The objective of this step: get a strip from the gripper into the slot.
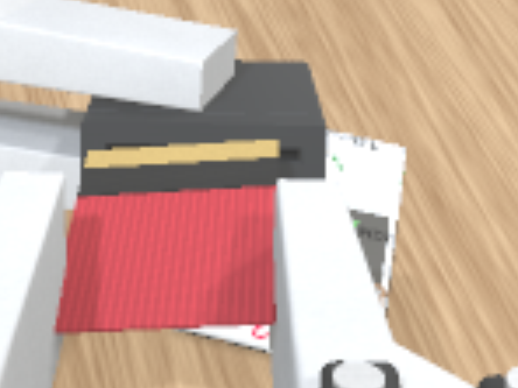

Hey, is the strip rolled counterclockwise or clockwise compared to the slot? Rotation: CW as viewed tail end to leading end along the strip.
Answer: Counterclockwise
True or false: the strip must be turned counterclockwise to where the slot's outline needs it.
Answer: False
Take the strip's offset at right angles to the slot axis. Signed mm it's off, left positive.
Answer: 3 mm
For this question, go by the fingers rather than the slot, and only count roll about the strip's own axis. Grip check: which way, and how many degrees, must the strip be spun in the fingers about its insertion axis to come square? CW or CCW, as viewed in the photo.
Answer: CW 8°
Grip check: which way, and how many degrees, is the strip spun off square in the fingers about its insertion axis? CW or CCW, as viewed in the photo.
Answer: CCW 8°
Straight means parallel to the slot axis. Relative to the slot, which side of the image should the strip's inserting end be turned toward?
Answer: Left
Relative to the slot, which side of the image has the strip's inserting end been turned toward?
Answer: Right
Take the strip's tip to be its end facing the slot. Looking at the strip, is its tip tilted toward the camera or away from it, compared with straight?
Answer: toward
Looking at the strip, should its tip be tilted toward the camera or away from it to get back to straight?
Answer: away
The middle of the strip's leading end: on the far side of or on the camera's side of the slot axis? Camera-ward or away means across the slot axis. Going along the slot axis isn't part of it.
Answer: Camera's side
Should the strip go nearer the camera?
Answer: No
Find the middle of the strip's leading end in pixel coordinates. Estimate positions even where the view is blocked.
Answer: [182, 147]
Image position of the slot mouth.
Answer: [203, 153]
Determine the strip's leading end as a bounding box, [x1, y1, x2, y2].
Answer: [90, 139, 276, 155]
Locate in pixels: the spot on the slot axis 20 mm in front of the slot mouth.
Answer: [201, 205]
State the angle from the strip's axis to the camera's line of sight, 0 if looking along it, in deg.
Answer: 39 degrees
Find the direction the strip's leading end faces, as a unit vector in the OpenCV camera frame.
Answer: [0.05, -0.48, 0.88]
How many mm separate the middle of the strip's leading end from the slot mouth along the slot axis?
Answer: 4 mm
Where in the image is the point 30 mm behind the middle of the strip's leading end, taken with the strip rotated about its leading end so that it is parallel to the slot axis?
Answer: [173, 231]
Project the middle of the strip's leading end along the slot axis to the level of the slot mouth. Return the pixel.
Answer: [183, 139]
